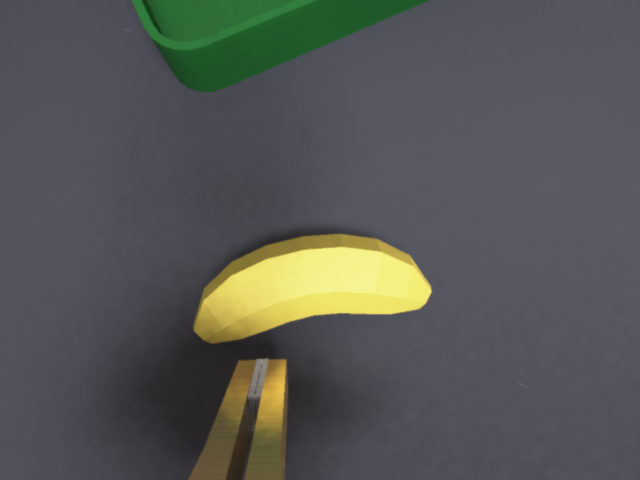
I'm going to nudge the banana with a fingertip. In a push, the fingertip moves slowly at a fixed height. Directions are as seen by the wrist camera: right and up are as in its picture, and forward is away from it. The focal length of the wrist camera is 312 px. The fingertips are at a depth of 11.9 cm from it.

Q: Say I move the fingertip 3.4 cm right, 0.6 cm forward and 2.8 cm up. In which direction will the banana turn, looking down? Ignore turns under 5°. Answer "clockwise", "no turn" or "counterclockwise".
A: counterclockwise

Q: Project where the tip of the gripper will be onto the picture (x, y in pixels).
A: (352, 297)

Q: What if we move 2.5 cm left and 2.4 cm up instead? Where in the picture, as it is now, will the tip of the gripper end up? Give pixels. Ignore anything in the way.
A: (199, 310)
